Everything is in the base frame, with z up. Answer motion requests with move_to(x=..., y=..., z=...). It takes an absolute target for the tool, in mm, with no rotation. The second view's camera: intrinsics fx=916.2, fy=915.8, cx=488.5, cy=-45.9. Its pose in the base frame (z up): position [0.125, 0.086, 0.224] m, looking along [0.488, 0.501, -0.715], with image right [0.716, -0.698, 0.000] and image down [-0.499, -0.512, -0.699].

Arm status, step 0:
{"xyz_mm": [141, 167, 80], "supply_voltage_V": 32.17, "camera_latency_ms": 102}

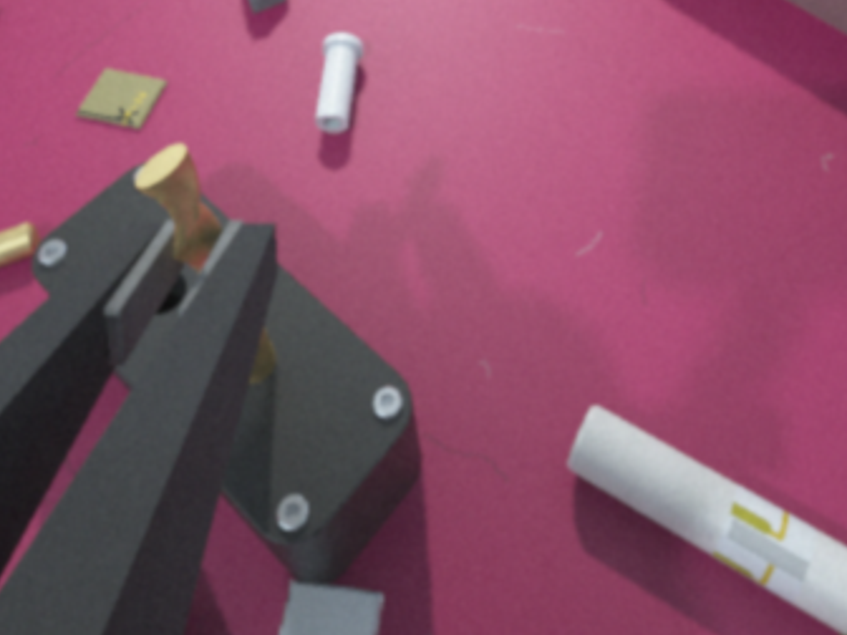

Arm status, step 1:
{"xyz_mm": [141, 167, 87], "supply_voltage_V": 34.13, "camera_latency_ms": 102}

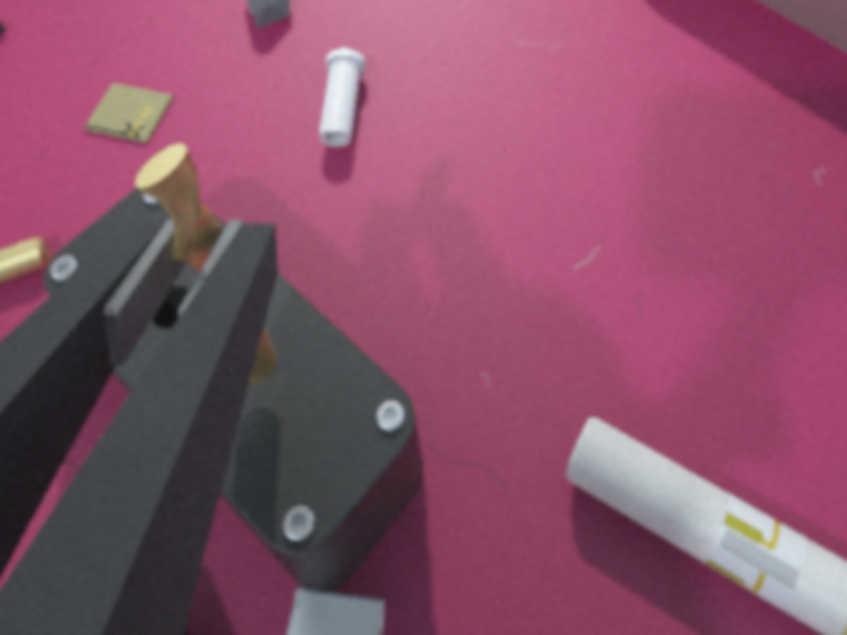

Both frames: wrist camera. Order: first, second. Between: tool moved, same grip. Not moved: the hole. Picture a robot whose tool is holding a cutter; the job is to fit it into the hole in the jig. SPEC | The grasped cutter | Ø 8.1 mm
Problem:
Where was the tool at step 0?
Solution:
[141, 167, 80]
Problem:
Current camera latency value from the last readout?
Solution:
102 ms
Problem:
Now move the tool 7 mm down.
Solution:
move_to(x=141, y=167, z=80)
